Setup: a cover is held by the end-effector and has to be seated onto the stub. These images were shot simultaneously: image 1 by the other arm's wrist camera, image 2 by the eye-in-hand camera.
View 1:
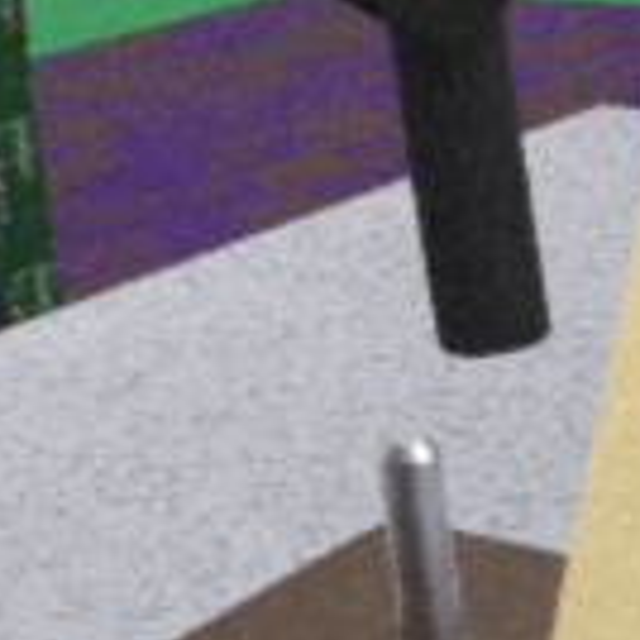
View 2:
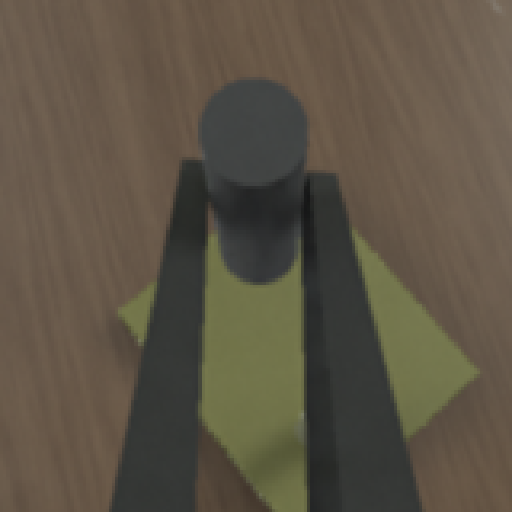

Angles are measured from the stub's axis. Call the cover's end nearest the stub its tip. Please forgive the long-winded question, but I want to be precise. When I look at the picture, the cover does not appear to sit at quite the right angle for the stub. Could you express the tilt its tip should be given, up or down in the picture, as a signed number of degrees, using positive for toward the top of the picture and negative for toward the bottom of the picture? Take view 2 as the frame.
-2.4°
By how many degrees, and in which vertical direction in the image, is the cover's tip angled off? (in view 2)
2.4° up
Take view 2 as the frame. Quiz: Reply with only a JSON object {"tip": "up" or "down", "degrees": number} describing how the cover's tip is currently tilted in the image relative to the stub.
{"tip": "up", "degrees": 2.4}
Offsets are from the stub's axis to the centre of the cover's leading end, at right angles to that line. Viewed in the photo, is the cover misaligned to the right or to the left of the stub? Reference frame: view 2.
Left
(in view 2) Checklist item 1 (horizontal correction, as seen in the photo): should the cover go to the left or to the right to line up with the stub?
Right
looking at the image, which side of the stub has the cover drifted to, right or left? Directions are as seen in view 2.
left
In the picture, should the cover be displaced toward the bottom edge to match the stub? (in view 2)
Yes
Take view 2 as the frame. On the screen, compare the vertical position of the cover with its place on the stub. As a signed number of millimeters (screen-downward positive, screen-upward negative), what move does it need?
+20.2 mm
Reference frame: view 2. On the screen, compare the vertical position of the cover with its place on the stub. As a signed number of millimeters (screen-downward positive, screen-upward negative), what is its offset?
-20.2 mm
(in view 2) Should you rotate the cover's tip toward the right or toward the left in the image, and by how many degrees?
Toward the left, 2.8°
